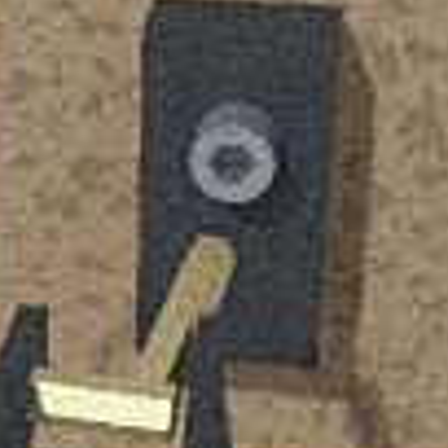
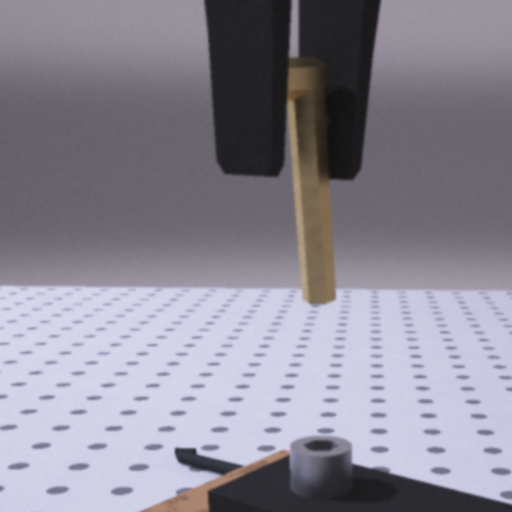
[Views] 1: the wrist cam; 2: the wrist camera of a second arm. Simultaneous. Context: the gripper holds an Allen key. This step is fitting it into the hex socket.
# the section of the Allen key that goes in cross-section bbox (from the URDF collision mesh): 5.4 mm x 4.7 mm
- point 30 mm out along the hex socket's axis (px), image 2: x=319, y=263
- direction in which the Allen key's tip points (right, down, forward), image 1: [0.22, -0.37, 0.90]
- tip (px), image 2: x=319, y=301
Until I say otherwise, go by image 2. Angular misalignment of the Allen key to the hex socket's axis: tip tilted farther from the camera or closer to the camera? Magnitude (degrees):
5° farther
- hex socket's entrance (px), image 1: x=232, y=164
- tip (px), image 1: x=213, y=254
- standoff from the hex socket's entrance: 24.1 mm
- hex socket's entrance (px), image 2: x=321, y=445
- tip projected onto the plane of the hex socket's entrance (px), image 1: x=232, y=164
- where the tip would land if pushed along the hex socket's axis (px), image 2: x=321, y=445
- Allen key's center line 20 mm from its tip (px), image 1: x=173, y=346
